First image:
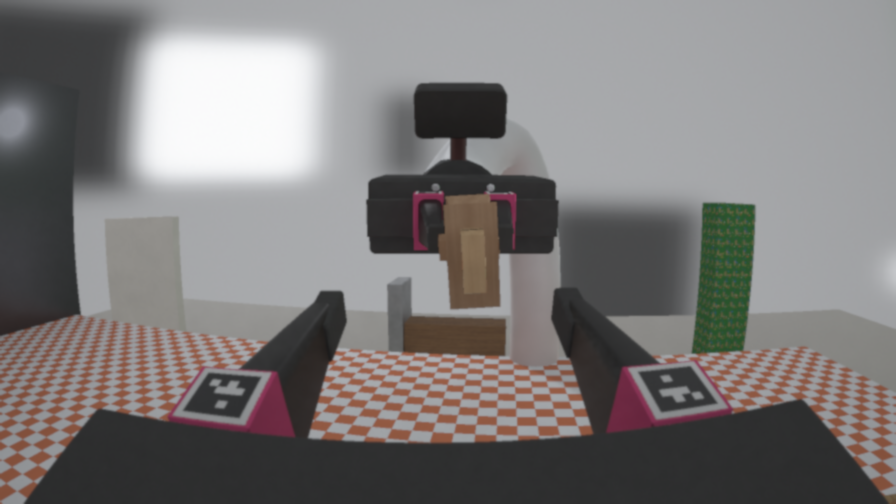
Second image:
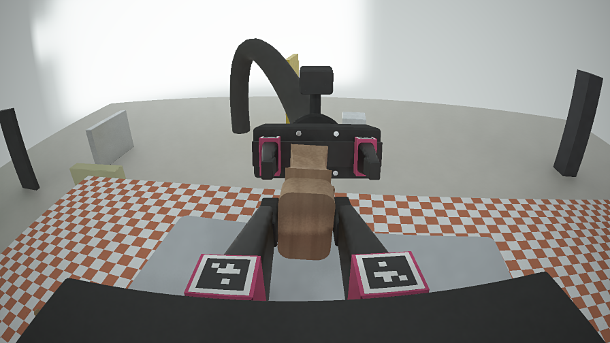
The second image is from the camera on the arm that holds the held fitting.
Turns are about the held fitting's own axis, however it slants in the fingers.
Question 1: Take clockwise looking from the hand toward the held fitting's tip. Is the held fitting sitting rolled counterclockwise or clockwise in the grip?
Clockwise
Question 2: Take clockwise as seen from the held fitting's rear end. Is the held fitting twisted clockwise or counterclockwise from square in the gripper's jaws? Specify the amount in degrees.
Clockwise, 4°
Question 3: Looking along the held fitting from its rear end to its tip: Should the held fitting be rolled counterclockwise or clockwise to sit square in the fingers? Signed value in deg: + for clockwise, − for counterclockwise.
-4
